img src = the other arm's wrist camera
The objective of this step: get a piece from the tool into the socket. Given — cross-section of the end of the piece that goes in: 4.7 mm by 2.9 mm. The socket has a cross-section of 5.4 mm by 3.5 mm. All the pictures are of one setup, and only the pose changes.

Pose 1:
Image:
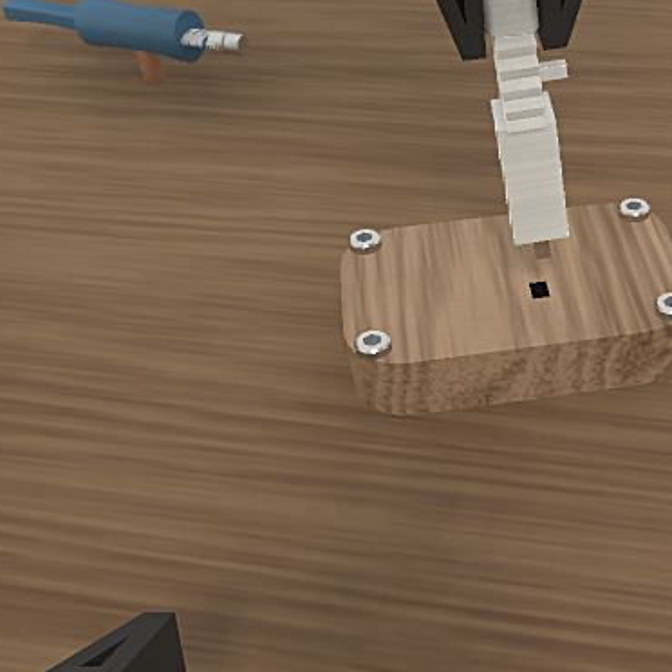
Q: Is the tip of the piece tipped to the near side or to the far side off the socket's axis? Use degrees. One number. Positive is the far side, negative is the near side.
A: 0
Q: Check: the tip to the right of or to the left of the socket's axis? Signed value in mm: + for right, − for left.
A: 1.0
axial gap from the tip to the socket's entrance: 10.0 mm

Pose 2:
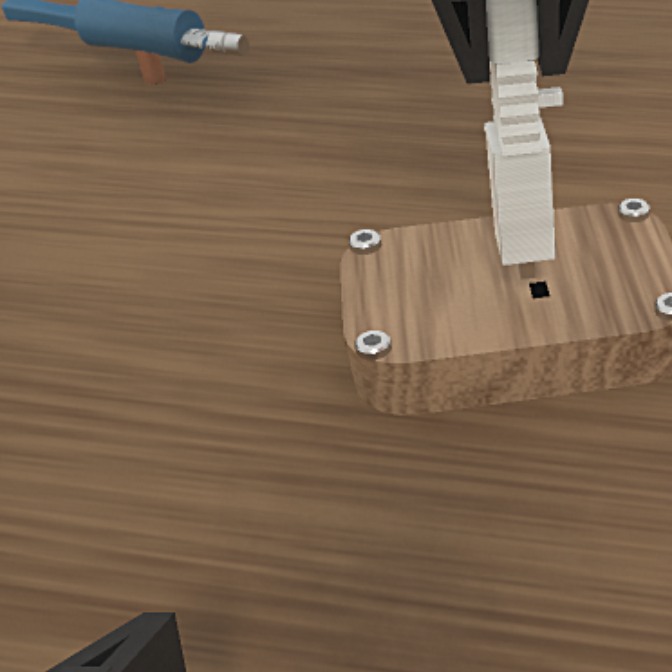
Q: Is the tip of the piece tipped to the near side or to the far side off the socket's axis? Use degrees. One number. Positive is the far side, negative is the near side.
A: 0
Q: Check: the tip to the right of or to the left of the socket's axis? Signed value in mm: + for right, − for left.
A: -2.2
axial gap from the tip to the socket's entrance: 4.8 mm

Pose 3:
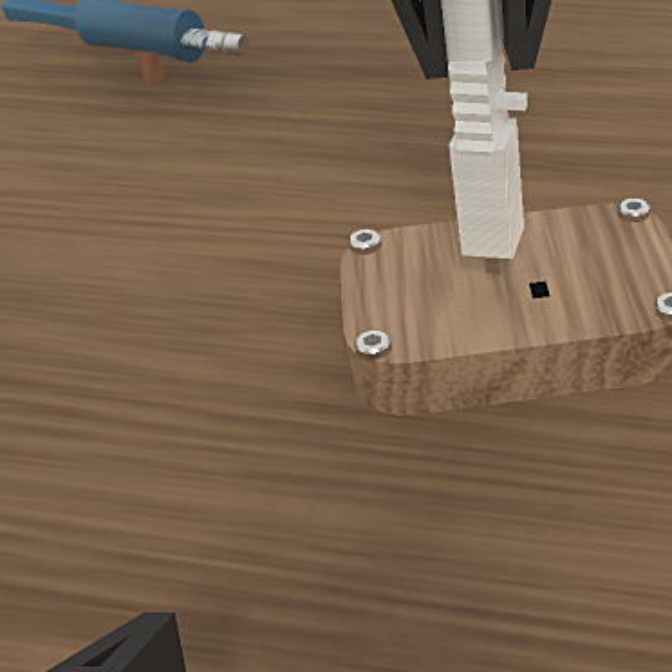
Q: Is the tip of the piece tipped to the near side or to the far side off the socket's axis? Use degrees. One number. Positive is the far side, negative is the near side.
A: 0
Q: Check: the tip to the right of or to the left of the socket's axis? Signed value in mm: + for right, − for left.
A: -8.3
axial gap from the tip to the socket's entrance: 2.8 mm
